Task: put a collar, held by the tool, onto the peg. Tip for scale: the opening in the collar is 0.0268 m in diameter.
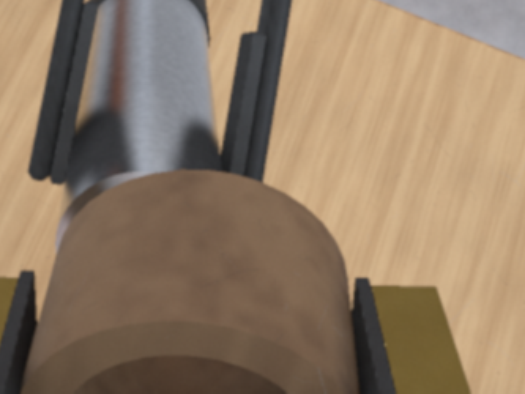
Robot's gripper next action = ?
Tilt the collar's rear end 6° to the right and 6° toward the viewer, pivoting on its leading end. Move the collar 7 mm to the left and 1 mm away from the viewer. Then guide it straight on.
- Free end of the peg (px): (142, 245)
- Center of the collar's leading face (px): (200, 281)
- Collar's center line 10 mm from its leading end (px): (194, 350)
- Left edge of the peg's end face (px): (55, 248)
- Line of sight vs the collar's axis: 48°
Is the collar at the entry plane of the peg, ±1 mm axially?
No
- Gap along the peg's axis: 9 mm
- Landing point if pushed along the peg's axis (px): (197, 234)
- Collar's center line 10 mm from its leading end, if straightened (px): (204, 343)
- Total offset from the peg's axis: 7 mm
